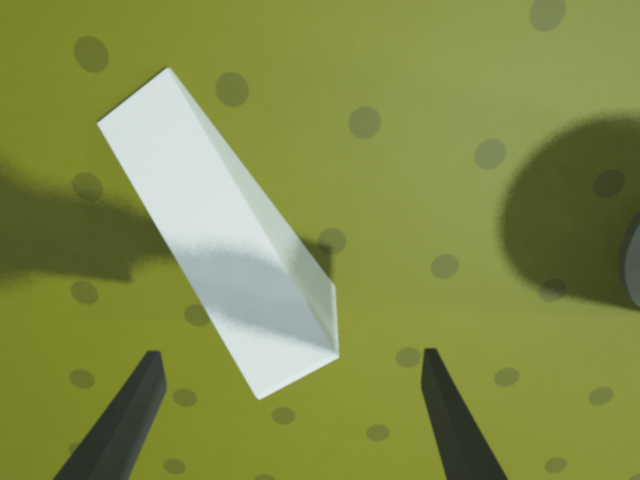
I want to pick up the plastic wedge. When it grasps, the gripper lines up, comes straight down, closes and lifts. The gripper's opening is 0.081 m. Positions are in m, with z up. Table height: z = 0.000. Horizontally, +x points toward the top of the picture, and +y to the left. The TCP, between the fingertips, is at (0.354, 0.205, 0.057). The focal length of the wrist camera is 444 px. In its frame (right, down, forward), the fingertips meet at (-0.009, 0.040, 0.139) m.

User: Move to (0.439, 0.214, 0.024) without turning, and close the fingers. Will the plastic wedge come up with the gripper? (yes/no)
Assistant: no

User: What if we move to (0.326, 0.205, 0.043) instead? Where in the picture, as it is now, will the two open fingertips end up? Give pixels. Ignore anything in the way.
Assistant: (186, 402) and (406, 400)

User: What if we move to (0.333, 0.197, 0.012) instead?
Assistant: (223, 335) and (413, 333)

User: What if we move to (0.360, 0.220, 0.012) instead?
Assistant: (159, 279) and (362, 277)
